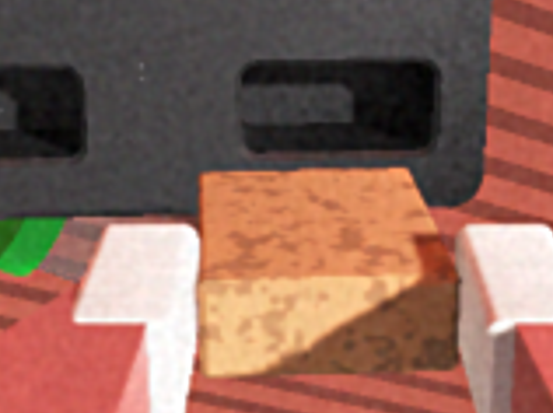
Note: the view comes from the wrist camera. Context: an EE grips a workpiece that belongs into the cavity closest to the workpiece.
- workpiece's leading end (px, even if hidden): [303, 209]
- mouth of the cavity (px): [338, 110]
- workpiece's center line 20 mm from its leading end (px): [318, 275]
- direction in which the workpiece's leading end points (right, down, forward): [-0.07, -0.38, 0.92]
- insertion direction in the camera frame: [-0.07, -0.38, 0.92]
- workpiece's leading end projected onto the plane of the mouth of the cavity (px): [283, 127]
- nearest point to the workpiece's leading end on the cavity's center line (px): [369, 189]
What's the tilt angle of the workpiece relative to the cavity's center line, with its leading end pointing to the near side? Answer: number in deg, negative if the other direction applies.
0
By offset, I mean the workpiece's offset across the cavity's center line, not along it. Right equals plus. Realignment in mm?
7.4 mm
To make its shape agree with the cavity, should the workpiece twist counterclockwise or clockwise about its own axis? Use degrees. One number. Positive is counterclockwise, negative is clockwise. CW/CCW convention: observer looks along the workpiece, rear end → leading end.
0
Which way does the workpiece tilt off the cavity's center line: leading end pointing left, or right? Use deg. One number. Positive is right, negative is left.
0
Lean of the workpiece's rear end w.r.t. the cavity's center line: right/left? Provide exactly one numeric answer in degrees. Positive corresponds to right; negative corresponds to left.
0
